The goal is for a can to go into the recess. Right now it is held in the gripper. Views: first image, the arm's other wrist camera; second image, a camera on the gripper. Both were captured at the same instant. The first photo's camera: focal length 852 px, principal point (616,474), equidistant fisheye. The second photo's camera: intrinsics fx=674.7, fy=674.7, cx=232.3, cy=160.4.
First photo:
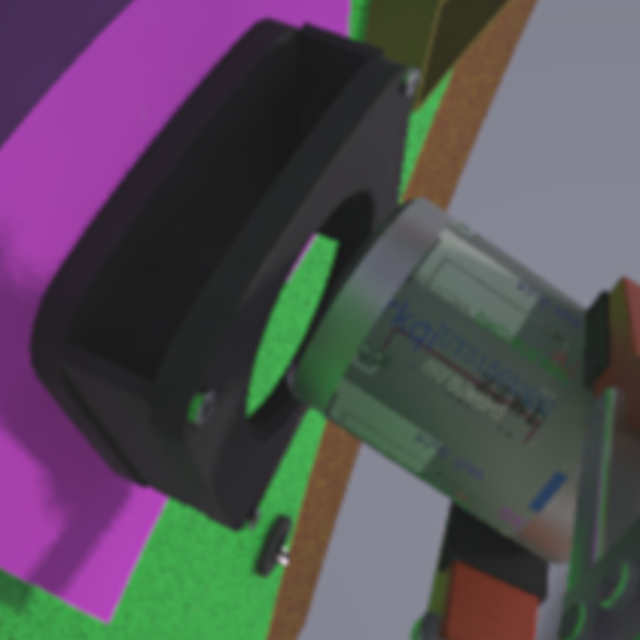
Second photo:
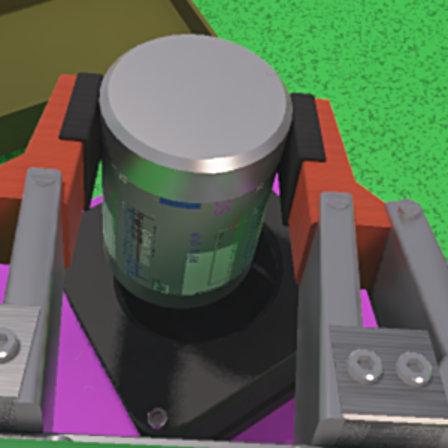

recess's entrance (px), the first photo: (313,317)
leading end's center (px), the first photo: (349,290)
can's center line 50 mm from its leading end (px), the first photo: (557,430)
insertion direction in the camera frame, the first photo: [-0.91, -0.40, -0.15]
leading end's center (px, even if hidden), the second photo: (179,244)
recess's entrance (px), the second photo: (198,266)
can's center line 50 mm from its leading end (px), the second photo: (192,136)
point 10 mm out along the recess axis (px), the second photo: (194,247)
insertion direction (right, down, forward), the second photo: [0.07, 0.66, 0.75]
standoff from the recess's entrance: 4 mm
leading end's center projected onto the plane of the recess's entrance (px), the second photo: (181,252)
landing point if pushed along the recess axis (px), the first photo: (330,282)
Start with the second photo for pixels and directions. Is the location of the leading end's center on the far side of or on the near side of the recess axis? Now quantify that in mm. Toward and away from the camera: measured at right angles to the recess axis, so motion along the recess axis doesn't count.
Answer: far side, 7 mm
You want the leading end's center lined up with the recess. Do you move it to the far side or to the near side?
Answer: near side
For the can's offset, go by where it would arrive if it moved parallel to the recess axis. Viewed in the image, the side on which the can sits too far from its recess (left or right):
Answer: Left
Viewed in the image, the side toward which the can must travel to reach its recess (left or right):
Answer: Right
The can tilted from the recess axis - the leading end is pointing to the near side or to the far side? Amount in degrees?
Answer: far side, 4 degrees
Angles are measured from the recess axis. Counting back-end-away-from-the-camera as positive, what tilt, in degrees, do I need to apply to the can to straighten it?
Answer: 4 degrees
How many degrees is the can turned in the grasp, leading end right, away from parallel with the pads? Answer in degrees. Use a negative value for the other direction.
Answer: 0
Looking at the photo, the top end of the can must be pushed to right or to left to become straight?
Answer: left
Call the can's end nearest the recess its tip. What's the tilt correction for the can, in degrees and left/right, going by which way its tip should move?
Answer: 11° right
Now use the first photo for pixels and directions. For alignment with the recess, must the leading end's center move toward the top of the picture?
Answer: no
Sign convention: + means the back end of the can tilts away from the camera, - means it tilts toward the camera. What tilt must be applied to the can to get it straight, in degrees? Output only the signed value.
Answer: -5
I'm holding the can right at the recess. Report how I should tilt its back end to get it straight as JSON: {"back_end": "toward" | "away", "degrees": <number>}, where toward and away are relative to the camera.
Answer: {"back_end": "toward", "degrees": 5}
